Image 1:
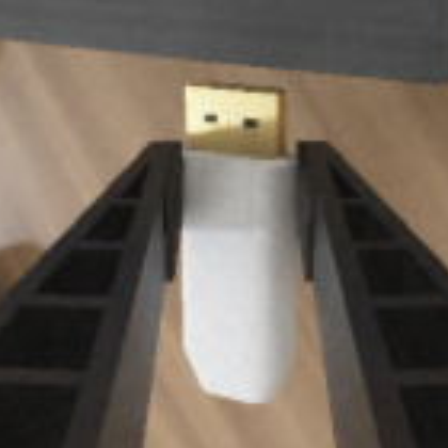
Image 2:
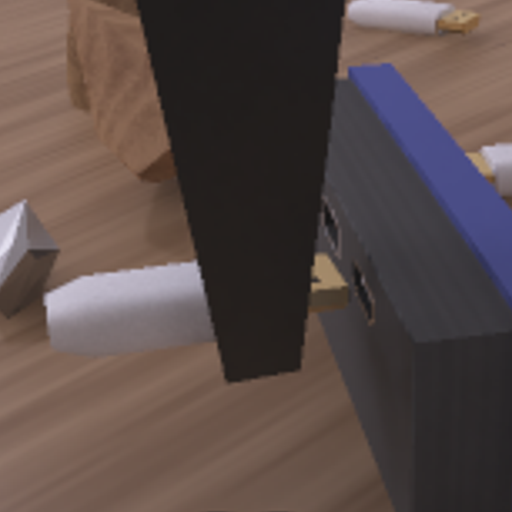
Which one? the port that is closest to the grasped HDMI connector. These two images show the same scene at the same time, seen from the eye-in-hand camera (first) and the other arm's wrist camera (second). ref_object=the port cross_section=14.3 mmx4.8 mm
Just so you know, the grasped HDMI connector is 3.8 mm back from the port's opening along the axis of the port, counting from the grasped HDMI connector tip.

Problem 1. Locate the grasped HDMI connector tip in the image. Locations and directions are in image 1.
(239, 86)
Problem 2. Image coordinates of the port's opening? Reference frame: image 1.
(247, 56)
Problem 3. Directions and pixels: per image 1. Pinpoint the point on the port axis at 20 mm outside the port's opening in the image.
(242, 199)
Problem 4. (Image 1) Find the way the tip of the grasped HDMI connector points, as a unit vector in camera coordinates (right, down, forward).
[0.00, -1.00, -0.06]
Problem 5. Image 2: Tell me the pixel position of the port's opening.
(363, 292)
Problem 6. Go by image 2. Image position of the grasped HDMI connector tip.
(338, 282)
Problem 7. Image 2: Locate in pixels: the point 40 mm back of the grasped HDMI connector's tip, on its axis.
(76, 318)
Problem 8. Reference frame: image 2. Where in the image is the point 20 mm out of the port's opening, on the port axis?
(234, 307)
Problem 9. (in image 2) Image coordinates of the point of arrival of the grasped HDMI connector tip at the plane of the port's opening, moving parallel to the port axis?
(363, 280)
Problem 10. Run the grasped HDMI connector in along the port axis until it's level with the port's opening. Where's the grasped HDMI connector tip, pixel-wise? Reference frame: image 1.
(239, 58)
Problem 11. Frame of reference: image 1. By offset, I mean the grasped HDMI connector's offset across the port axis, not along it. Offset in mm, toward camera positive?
1.9 mm
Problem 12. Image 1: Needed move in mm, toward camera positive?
-1.9 mm
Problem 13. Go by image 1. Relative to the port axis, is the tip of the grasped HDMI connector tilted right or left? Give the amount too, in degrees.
Left, 2 degrees
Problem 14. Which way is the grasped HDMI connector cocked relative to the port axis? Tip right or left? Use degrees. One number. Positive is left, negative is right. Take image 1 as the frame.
2
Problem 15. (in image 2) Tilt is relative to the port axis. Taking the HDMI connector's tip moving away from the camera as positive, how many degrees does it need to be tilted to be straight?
-2°
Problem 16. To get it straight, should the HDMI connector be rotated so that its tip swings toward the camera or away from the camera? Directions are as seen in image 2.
Toward the camera
